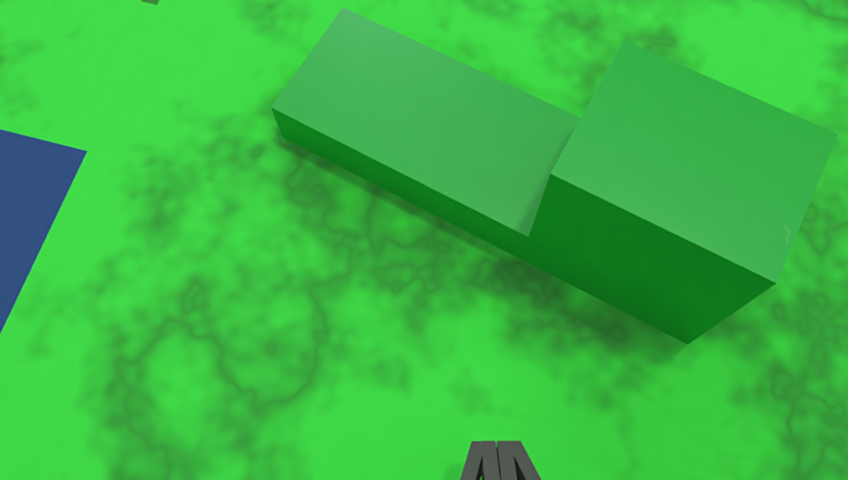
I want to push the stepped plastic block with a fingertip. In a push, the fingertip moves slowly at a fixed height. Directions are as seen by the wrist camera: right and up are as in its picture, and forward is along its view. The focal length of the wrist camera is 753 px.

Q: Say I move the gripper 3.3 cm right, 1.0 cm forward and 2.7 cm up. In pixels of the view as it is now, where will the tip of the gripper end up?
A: [693, 267]

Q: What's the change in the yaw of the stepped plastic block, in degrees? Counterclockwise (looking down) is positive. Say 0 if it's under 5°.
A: 13

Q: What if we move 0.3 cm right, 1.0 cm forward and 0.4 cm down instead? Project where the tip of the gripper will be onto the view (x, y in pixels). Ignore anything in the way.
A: [506, 460]
